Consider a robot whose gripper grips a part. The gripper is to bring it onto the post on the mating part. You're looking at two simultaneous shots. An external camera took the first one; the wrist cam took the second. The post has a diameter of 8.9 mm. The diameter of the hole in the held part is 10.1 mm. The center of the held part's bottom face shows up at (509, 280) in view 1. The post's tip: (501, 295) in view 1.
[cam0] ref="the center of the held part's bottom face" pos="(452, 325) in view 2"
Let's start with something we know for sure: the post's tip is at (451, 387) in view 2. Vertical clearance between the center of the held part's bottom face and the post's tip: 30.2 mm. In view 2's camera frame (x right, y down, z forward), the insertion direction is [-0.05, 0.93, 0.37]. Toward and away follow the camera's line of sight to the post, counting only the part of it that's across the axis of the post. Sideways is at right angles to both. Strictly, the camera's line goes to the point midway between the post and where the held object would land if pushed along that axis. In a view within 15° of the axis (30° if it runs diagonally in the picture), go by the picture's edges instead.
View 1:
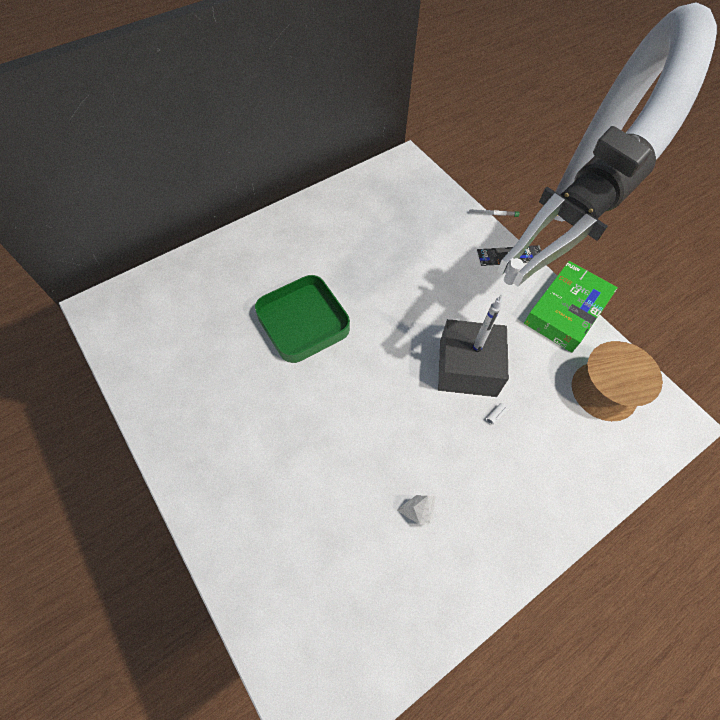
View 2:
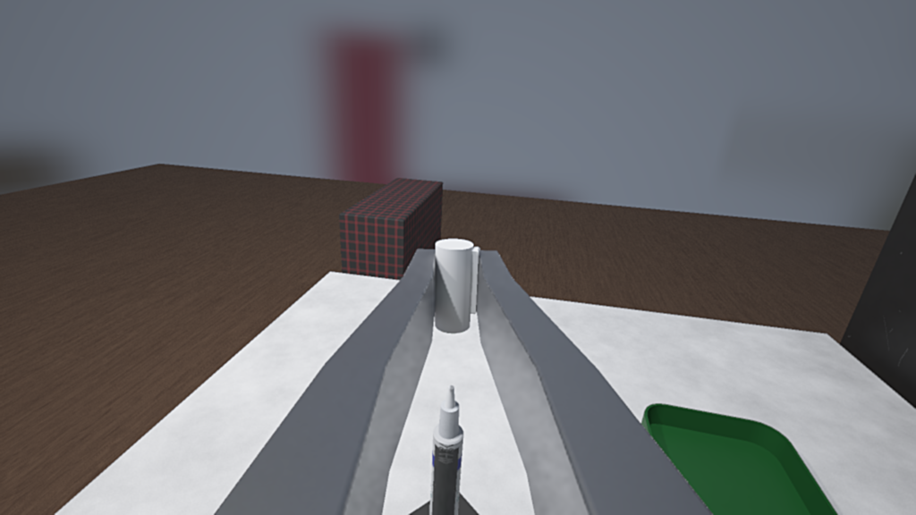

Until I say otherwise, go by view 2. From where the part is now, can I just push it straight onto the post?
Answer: Not yet. Tilt the part's top 4.2° towards the camera, pivoting on its bottom. Move the part 1 mm right and 1 mm away from the camera. Then slide it straight on.
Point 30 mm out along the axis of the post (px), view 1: (508, 280)
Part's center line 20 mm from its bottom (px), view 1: (513, 270)
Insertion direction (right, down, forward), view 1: [-0.02, 0.47, 0.88]
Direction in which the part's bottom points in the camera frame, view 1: [0.02, 0.41, 0.91]
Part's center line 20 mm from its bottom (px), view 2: (453, 277)
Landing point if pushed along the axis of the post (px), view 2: (448, 388)
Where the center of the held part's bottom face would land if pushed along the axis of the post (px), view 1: (502, 295)
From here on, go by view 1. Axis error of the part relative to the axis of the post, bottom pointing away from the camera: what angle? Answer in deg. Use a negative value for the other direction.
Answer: 4.5
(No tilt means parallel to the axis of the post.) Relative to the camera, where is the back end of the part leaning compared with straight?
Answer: Toward the camera
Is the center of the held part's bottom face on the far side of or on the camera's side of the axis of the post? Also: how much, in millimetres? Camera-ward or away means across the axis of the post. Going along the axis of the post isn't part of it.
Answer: 1 mm to the far side
